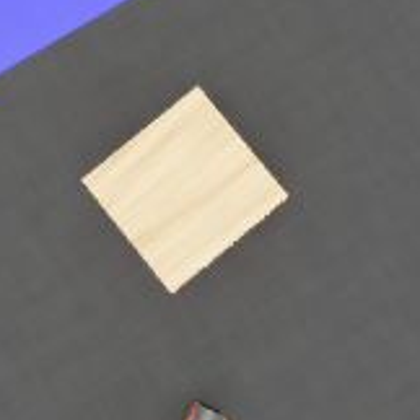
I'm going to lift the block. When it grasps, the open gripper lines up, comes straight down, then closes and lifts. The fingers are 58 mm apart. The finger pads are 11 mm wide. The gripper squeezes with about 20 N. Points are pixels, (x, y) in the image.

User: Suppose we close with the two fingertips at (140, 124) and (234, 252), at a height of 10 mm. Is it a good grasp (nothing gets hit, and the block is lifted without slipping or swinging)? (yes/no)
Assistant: yes
